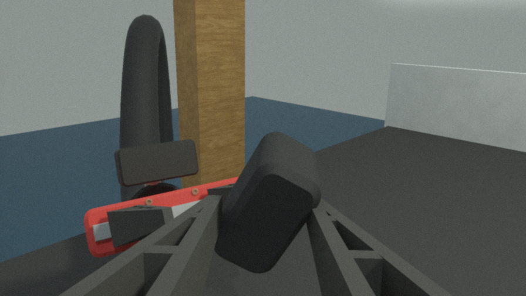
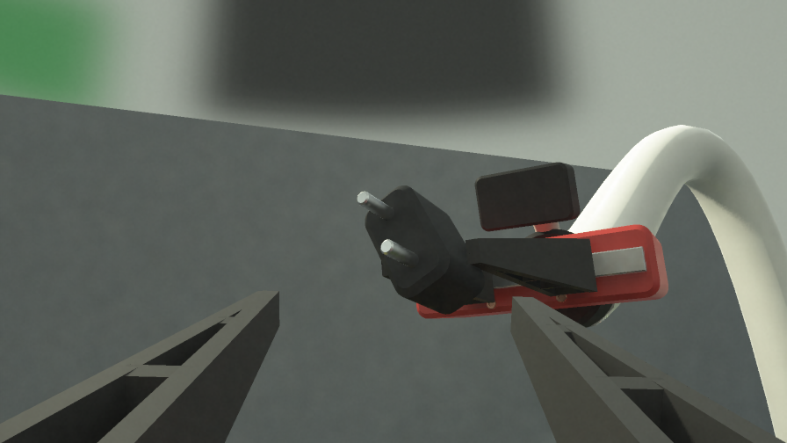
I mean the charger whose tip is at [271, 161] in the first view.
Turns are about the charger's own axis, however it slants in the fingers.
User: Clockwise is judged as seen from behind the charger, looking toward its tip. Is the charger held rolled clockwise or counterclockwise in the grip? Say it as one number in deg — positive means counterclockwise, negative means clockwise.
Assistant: -28

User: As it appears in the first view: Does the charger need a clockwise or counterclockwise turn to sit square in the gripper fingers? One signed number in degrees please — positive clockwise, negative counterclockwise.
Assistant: -28

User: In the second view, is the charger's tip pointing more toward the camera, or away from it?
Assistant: toward

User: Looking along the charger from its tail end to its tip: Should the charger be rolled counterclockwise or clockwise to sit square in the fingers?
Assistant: counterclockwise
